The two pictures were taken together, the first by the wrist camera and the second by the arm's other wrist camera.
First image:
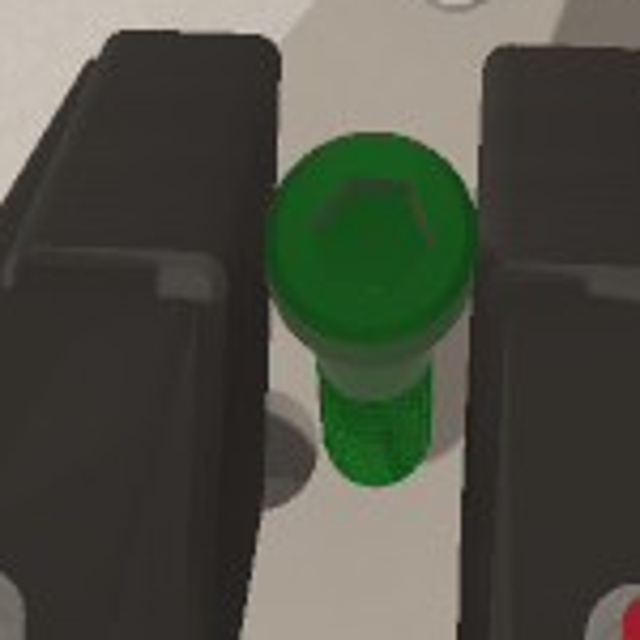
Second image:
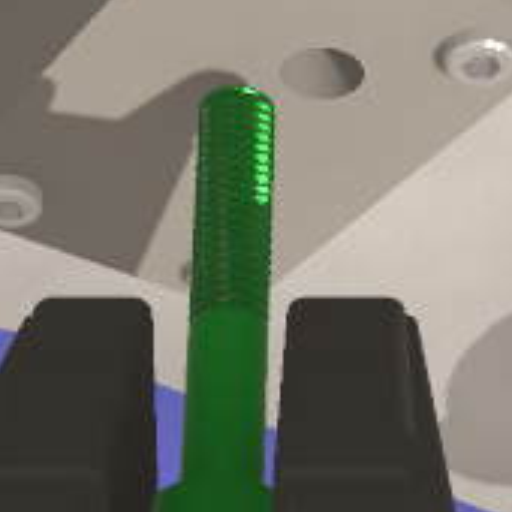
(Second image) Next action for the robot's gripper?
Move the gripped piece 6.6 mm right and 0.7 mm closer to the camera. Then guide it straight in.
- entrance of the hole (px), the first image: (258, 449)
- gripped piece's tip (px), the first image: (377, 433)
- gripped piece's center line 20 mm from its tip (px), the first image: (374, 341)
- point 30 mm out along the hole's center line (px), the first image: (230, 307)
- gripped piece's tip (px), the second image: (237, 107)
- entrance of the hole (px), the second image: (322, 74)
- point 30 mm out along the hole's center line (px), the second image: (318, 412)
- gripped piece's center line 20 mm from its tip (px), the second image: (228, 328)
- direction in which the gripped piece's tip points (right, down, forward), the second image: [0.00, -0.81, 0.58]
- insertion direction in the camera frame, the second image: [0.00, -0.81, 0.58]
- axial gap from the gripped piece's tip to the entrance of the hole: 3.0 mm
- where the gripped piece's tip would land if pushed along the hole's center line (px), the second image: (238, 77)
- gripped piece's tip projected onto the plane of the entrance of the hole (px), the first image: (377, 445)
